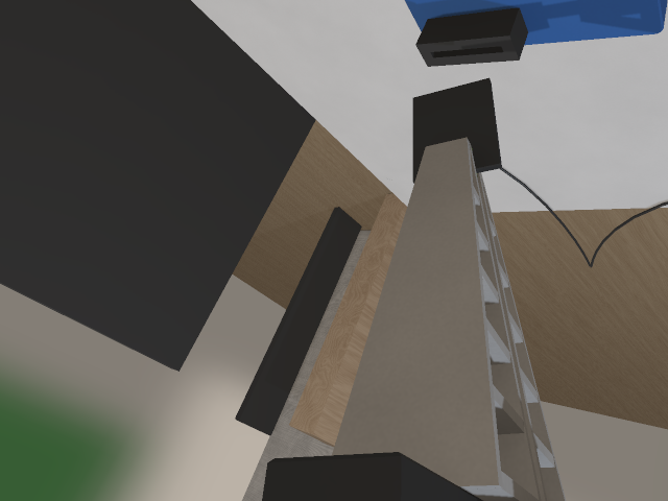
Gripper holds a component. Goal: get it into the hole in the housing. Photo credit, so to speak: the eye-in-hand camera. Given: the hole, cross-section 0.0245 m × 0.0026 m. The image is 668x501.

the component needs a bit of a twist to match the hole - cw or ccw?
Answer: ccw
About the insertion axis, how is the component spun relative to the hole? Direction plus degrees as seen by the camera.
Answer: CW 4°
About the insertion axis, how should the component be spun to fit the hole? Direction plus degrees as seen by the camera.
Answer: CCW 4°
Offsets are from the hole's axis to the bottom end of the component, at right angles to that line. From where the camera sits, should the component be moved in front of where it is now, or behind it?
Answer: in front
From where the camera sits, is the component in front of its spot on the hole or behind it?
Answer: behind
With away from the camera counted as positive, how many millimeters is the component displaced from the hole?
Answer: 1.0 mm
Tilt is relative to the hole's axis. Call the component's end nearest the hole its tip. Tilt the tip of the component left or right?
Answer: Right
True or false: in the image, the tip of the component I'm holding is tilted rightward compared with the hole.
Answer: False
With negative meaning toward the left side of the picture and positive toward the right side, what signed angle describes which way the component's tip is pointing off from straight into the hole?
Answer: -18°
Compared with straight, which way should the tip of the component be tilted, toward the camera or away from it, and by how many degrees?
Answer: Toward the camera, 10°
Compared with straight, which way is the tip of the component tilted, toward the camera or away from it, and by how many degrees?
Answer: Away from the camera, 10°
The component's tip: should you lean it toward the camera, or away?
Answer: toward
